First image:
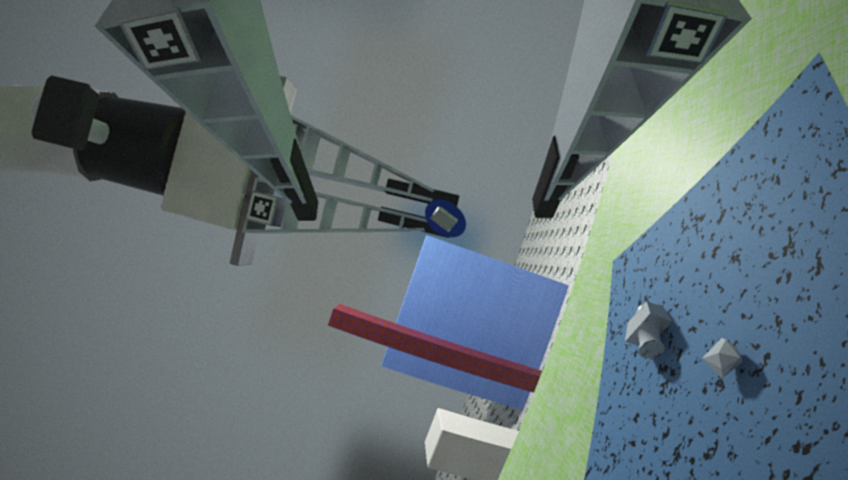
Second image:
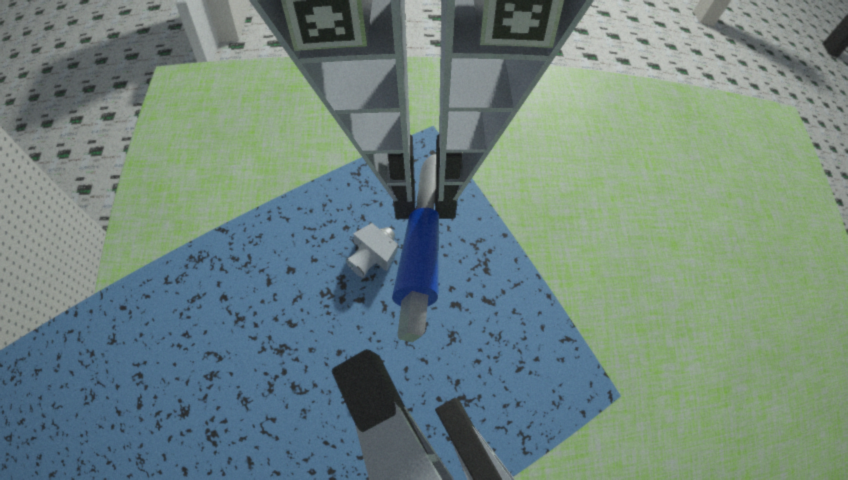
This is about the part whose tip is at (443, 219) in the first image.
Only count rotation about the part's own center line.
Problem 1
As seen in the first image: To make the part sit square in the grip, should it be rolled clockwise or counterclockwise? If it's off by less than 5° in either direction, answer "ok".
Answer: Counterclockwise
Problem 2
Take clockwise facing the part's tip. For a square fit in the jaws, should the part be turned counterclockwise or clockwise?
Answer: Counterclockwise
